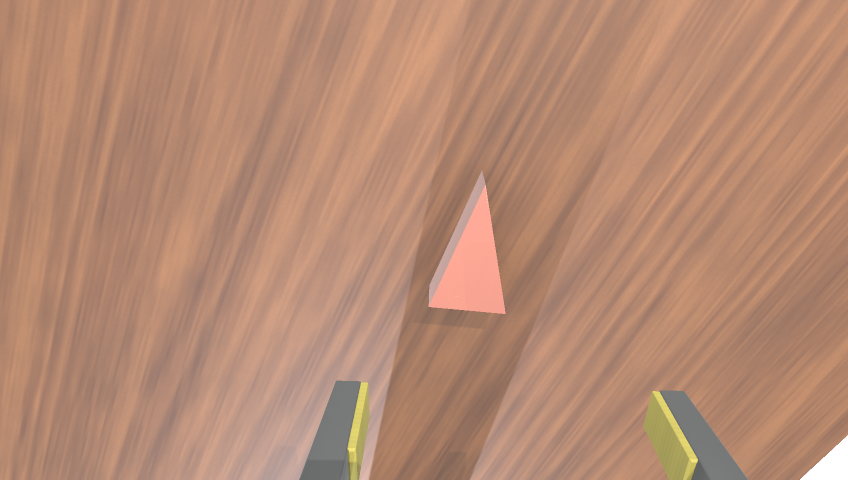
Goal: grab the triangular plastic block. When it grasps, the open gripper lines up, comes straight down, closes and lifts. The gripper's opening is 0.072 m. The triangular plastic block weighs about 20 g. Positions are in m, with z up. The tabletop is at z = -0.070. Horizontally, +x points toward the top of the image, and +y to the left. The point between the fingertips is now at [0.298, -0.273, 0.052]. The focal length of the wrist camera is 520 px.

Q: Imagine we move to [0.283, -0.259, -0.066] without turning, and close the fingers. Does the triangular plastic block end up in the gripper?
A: Yes
